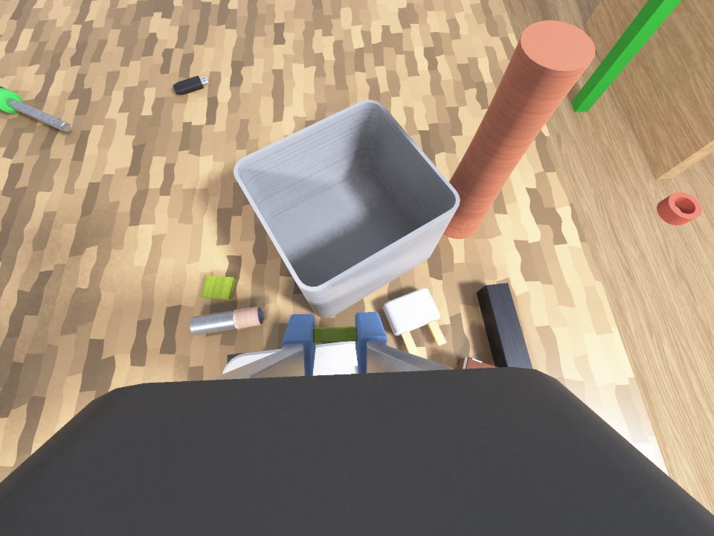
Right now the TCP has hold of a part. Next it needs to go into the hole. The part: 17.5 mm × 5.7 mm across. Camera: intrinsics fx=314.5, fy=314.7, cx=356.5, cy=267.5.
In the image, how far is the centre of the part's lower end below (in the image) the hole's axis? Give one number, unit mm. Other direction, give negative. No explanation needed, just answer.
-17
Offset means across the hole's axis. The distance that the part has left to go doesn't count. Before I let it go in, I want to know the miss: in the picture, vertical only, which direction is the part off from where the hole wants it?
Up
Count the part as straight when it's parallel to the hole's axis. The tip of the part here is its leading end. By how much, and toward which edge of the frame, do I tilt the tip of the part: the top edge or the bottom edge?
10° toward the bottom edge
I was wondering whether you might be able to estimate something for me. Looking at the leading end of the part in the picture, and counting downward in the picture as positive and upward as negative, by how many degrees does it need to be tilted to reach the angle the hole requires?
+10°
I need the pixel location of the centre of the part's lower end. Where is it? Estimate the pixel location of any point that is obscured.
x=335, y=333
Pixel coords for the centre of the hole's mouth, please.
x=346, y=373
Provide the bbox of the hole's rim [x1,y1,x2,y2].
[327, 364, 365, 383]
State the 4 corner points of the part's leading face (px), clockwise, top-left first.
x=317, y=328, x=352, y=327, x=353, y=337, x=317, y=339
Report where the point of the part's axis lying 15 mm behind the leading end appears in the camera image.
x=335, y=334
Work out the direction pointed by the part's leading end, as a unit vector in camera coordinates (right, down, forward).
[-0.07, 0.18, 0.98]
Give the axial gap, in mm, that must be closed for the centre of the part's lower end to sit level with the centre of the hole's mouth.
Can't tell exactly from nearly end-on: probably 7 to 25 mm. A look from the side would help.
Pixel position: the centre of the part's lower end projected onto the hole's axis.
x=344, y=372
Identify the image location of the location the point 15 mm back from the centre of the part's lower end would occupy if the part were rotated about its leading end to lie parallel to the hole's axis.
x=332, y=327
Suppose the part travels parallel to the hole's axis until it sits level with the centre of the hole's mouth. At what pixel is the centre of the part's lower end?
x=338, y=339
